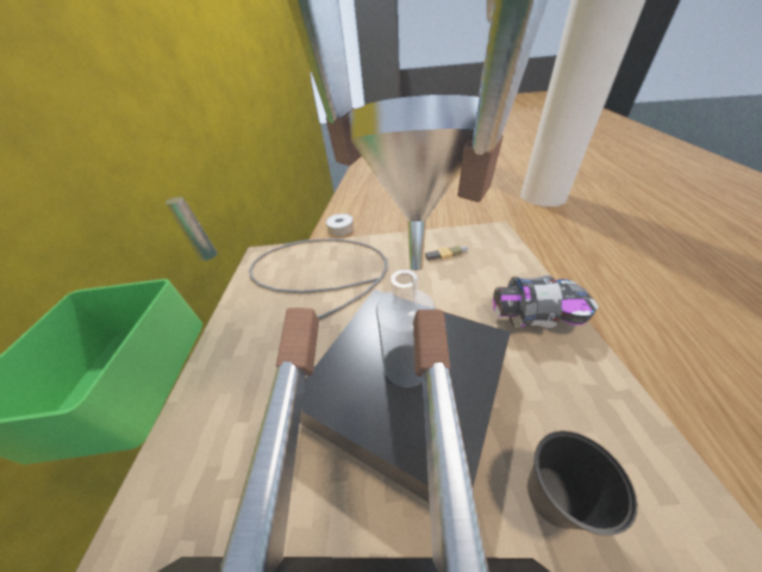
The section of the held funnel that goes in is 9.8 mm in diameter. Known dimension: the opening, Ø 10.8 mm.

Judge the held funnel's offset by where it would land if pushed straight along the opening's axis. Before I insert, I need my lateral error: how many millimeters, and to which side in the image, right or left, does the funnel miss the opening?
6.7 mm, right

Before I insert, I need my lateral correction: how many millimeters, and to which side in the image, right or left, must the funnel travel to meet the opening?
6.7 mm, left

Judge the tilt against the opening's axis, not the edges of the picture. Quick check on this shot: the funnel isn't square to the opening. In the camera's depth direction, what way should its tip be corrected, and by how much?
Away from the camera, 19°
